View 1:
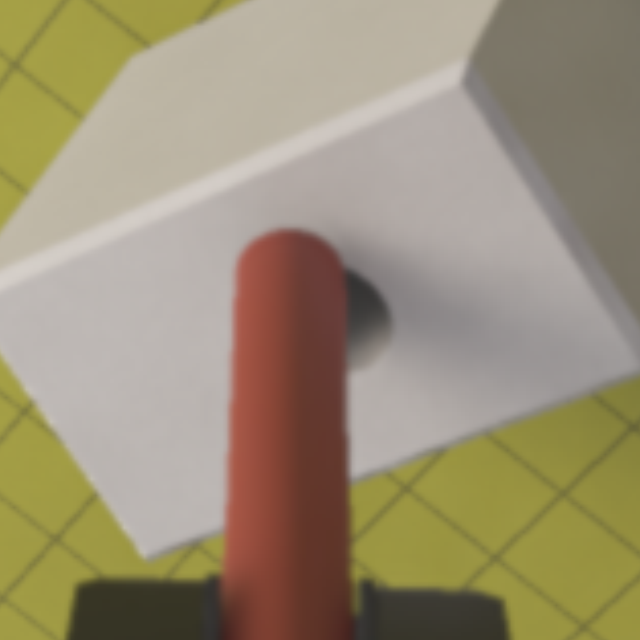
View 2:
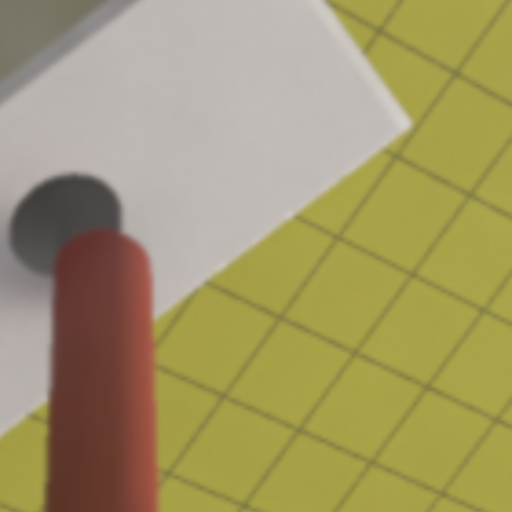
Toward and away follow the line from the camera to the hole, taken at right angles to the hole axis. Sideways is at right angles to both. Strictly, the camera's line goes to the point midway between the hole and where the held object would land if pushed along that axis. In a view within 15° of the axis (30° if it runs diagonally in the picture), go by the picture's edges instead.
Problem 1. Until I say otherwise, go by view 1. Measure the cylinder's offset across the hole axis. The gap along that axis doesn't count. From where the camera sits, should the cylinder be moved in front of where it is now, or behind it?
behind
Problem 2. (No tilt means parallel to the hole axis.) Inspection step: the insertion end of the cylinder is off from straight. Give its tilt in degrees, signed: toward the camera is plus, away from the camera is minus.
-7°
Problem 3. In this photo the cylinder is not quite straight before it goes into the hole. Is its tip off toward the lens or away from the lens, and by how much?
Away from the lens, 7°
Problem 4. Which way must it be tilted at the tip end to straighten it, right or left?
right
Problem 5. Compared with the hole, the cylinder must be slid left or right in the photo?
Right
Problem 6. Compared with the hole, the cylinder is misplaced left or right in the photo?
Left
